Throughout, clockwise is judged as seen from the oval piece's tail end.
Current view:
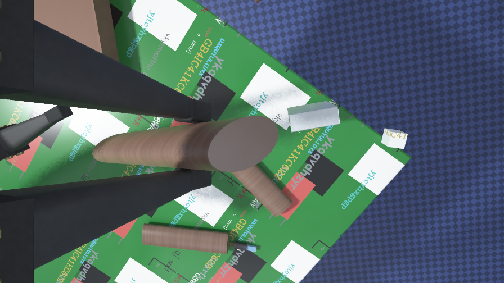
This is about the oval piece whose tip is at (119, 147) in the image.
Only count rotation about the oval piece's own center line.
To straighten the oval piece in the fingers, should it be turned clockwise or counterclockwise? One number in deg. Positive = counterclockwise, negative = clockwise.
-18

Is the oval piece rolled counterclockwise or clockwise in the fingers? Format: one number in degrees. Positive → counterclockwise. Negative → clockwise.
18

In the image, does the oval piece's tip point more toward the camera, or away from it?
away
